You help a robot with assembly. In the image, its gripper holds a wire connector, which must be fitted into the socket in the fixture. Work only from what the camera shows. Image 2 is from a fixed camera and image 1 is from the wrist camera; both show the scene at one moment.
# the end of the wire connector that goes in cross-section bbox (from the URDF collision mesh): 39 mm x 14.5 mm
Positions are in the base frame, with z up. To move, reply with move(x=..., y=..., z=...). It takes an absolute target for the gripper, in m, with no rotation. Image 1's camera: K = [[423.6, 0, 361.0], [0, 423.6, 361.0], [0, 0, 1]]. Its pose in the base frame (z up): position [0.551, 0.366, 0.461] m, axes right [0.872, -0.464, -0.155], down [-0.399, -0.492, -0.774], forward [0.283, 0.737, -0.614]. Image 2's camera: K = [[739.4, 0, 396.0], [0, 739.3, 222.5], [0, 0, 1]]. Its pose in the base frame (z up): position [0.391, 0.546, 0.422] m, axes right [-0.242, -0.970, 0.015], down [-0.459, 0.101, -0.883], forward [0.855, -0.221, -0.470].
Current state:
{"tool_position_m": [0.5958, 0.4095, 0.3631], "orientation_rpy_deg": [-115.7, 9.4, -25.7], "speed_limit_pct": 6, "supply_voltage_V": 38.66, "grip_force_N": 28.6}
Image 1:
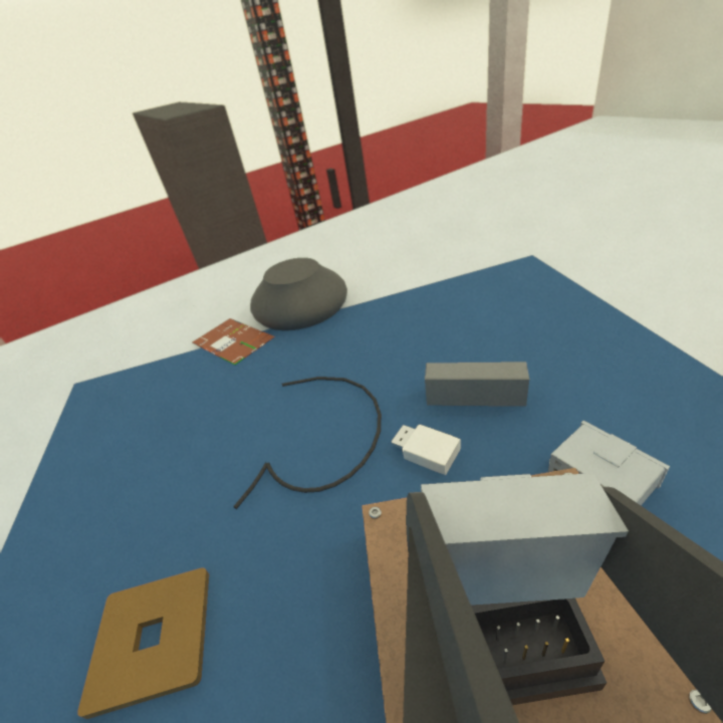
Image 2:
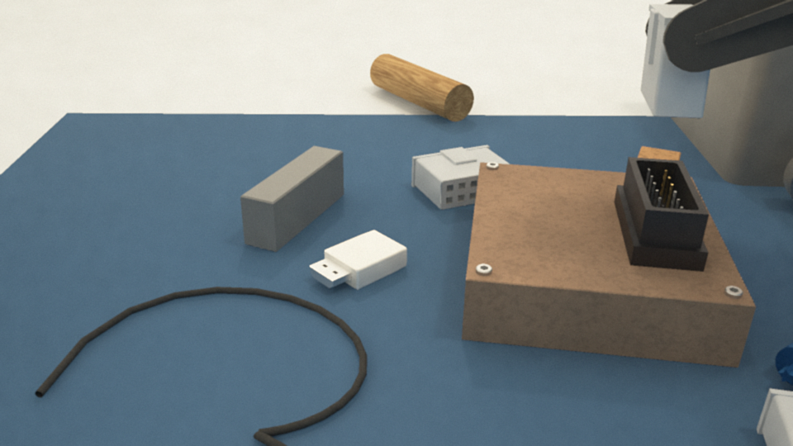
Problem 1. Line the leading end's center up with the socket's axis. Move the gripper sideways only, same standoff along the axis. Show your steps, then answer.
Now at [0.5958, 0.4095, 0.3631]
Move by [0.0014, -0.0057, 0.0000]
x: 0.5958 + 0.0014 = 0.5972
y: 0.4095 - 0.0057 = 0.4038
z: 0.3631 + 0.0000 = 0.3631
Final answer: move(x=0.5972, y=0.4038, z=0.3631)
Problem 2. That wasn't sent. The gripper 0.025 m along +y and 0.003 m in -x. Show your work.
Now at [0.5958, 0.4095, 0.3631]
Move by [-0.0030, 0.0250, 0.0000]
x: 0.5958 - 0.0030 = 0.5928
y: 0.4095 + 0.0250 = 0.4345
z: 0.3631 + 0.0000 = 0.3631
Final answer: move(x=0.5928, y=0.4345, z=0.3631)
